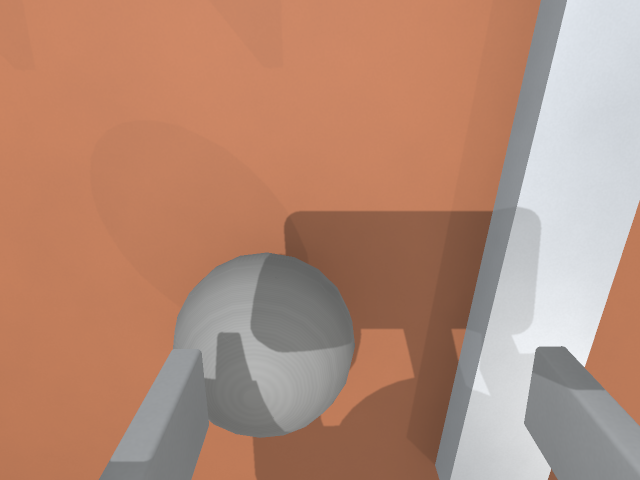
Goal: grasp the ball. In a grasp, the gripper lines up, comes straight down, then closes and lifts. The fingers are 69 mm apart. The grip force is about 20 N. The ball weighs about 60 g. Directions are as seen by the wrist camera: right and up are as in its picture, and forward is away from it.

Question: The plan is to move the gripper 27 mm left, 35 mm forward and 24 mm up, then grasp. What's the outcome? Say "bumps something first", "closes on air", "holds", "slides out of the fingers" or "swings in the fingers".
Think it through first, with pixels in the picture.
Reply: Open fingertips: [146, 263] and [381, 261]
Their height above the table: 35 mm
Way in: clear.
The fingers overlap it by 14 mm from their tips.
They meet a corner or a slope.
That's too steep for friction to hold.
Answer: slides out of the fingers
